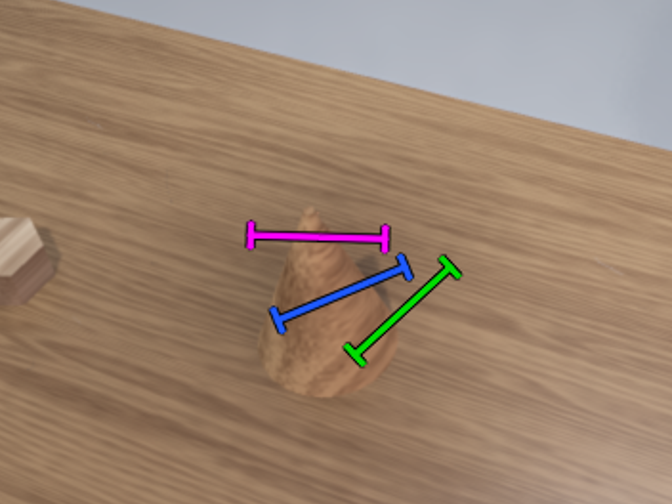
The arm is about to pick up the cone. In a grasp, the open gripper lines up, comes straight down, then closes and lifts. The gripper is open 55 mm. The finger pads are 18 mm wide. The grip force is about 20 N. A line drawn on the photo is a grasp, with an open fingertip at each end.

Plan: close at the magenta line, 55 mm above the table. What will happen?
It's held firmly, and lifts cleanly.
